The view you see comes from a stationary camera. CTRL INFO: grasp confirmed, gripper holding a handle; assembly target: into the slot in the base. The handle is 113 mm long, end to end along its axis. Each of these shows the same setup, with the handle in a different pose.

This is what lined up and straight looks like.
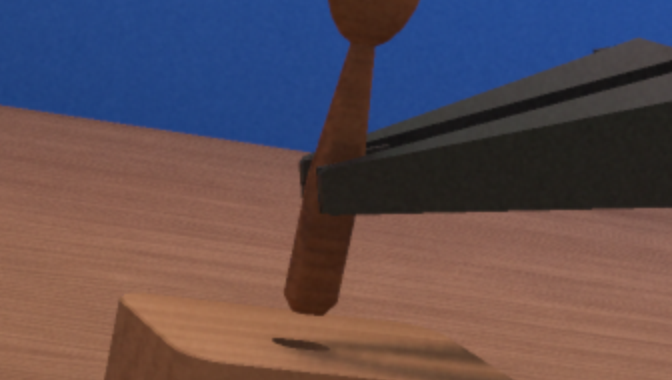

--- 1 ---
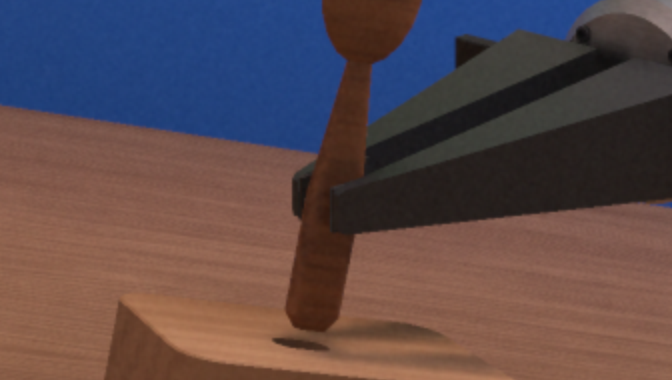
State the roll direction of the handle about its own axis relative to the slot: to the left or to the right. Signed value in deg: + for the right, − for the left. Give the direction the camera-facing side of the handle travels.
-3
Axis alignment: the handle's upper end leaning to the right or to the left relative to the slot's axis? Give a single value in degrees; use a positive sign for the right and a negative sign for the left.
-1
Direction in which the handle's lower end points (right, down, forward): [-0.16, 0.97, 0.19]

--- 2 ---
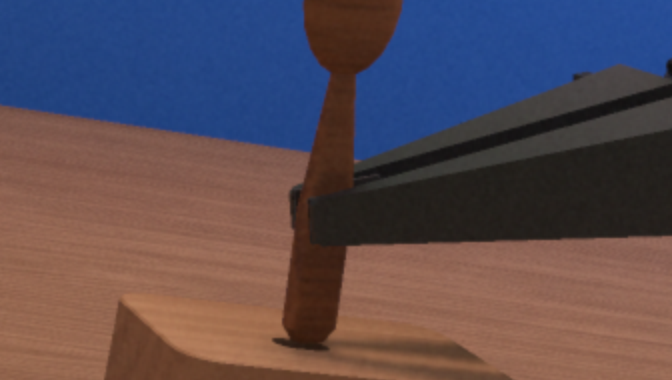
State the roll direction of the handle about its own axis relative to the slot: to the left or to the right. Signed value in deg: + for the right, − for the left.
2
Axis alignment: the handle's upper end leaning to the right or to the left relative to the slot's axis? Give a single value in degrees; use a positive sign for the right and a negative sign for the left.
-4
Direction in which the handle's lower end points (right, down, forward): [-0.10, 0.96, 0.25]
